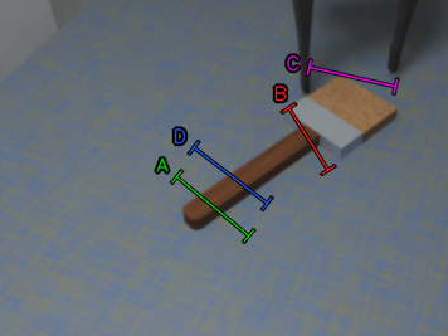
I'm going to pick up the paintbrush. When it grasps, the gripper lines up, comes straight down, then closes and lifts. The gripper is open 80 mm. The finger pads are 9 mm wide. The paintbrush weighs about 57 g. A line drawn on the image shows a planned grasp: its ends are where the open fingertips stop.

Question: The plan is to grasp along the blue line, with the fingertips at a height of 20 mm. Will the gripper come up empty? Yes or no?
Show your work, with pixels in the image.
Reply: Open fingertips: (193, 147) and (267, 203)
Way in: clear.
Between the pads: nothing. They close 8 mm short of it.
Answer: Yes
